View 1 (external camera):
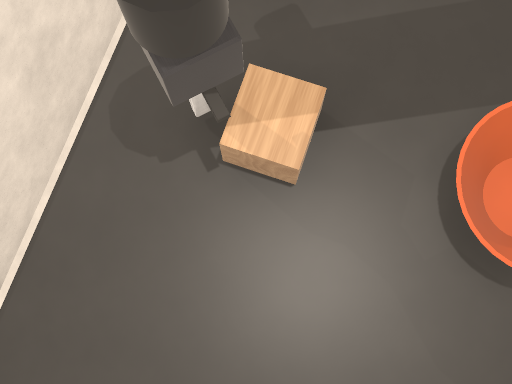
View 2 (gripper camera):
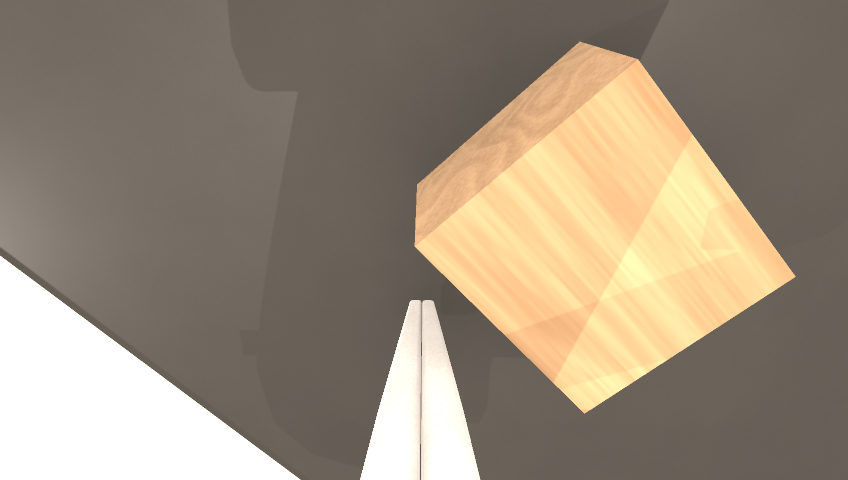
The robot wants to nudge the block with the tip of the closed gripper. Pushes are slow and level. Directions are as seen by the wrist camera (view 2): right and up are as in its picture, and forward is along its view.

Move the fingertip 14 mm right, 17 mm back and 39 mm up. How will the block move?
It slides, and turns clockwise by about 25° (seen from above).

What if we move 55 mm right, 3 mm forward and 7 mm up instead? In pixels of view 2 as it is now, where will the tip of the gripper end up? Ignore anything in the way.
(585, 296)
